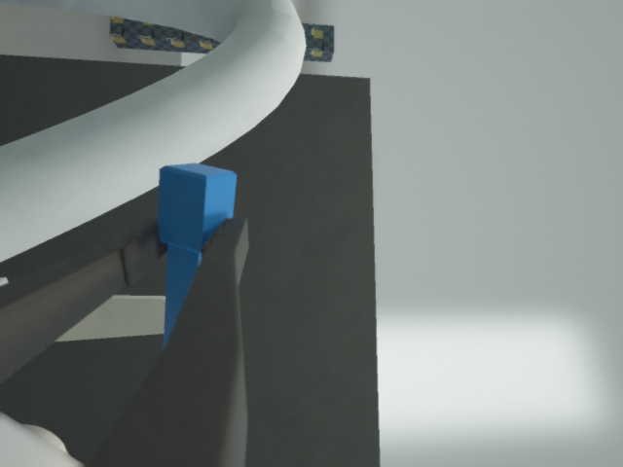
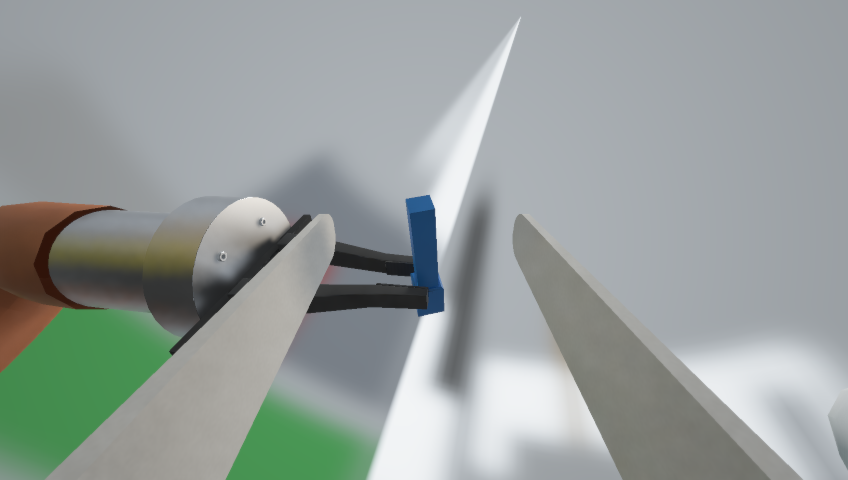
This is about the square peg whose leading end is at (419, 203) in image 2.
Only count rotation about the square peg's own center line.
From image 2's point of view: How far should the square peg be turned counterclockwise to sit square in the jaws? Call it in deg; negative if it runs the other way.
-20
